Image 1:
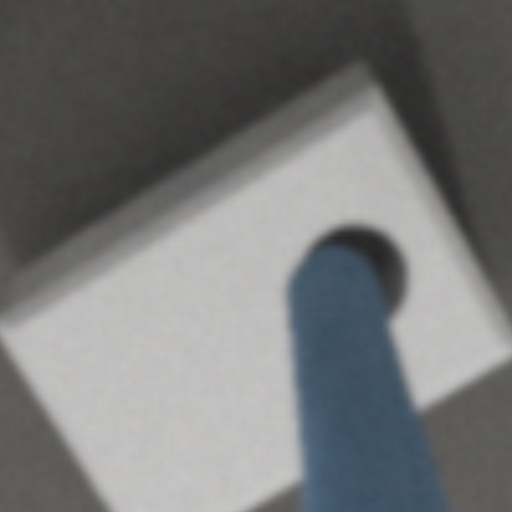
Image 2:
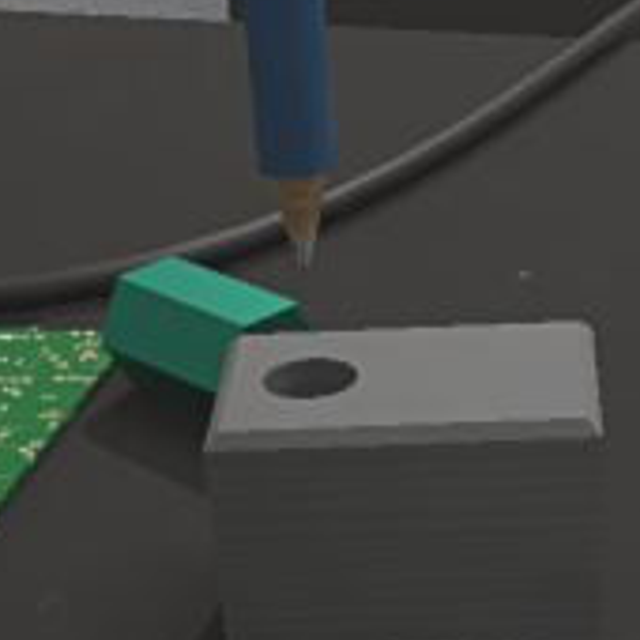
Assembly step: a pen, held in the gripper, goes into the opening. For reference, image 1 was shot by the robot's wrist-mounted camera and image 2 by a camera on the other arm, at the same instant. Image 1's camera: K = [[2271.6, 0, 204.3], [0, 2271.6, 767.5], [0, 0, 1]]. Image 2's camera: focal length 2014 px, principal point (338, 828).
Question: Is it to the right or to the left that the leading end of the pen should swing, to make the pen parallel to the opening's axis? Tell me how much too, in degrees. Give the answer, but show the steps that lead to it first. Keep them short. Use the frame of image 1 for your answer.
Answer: Leading end at (327, 273)
50 mm back along its center line: (348, 377)
If it were straight, that would be at (348, 379)
The difference has a component of 0.6 px to the left
At about 12.23 px/mm, that's 0.6 / 12.23 = 0.0 mm
Its tail end leans asin(0.0 / 50) = 0° that way
Answer: 0°
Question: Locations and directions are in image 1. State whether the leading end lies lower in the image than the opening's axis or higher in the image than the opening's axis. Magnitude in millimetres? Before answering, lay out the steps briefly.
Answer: Leading end at (327, 273), opening at (353, 280)
Gap along the axis ≈ 17.4 mm
Pushed straight in, it lands at (322, 246)
Its miss has a component of 34.4 px toward the top of the picture
Scale that way ≈ 9.22 px/mm
Offset = 34.4 / 9.22 = 3.7 mm
Answer: 3.7 mm higher
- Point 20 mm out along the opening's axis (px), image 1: (362, 315)
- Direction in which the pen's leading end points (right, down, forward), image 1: [0.02, -0.37, 0.93]
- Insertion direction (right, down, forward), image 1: [0.02, -0.38, 0.93]
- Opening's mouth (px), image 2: (310, 378)
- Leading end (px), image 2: (305, 263)
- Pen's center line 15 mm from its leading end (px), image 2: (294, 140)
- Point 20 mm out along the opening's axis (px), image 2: (297, 227)
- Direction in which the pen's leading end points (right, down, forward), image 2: [0.07, 0.80, 0.60]
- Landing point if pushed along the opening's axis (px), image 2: (315, 394)
